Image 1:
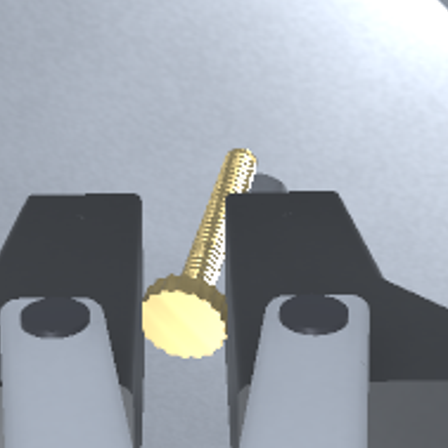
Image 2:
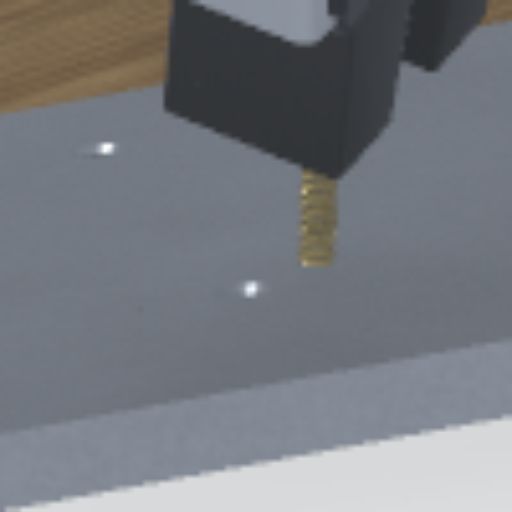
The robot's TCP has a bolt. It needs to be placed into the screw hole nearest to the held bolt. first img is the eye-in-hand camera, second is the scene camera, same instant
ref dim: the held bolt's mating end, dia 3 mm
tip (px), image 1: (241, 160)
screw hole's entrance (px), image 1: (263, 190)
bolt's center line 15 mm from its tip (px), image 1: (202, 268)
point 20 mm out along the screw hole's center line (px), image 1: (211, 364)
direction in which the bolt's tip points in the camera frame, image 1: [0.24, -0.58, 0.78]
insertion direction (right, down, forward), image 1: [0.25, -0.72, 0.65]
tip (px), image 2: (316, 260)
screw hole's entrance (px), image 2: (239, 292)
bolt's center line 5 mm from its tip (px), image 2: (319, 198)
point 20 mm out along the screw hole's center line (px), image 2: (206, 38)
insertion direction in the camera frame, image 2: [0.16, 0.93, 0.32]
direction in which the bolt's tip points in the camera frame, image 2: [0.01, 0.90, 0.44]
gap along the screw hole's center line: 2 mm
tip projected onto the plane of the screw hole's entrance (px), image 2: (320, 287)
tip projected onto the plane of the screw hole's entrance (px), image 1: (247, 143)
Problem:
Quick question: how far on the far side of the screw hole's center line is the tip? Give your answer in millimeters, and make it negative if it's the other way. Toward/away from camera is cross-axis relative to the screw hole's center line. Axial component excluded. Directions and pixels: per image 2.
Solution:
-2
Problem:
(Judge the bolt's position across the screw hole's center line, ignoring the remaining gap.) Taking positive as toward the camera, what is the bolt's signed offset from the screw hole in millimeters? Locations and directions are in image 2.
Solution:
+2 mm
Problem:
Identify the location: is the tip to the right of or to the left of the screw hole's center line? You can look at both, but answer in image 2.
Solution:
right
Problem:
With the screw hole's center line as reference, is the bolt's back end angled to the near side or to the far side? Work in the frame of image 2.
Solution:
near side
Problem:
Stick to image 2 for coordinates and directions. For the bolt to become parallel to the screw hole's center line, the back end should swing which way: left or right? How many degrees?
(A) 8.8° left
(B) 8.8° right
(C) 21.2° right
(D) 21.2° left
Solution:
A
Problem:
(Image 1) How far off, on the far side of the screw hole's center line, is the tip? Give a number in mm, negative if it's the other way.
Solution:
-6
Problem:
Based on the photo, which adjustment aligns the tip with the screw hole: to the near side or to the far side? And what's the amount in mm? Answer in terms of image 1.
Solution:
6 mm to the far side
